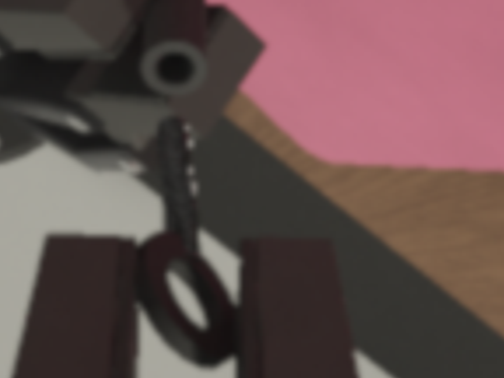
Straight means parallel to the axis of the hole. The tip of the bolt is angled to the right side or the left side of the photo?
It is angled to the left side.
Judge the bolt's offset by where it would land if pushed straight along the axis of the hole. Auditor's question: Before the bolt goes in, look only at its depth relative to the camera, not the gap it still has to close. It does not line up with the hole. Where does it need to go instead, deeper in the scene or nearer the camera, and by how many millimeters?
Nearer the camera, 2.8 mm
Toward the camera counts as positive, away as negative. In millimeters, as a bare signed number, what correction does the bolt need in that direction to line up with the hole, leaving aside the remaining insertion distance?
2.8
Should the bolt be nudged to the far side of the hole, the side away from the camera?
No
